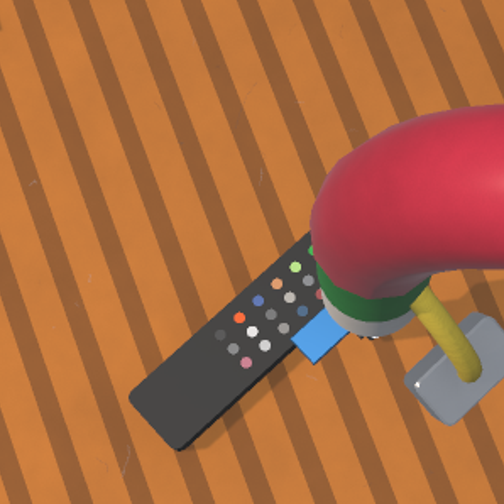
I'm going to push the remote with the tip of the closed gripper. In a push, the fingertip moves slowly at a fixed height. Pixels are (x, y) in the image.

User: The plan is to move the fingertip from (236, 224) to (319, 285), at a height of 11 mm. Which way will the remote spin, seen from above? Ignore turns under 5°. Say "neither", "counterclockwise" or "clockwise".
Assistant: clockwise
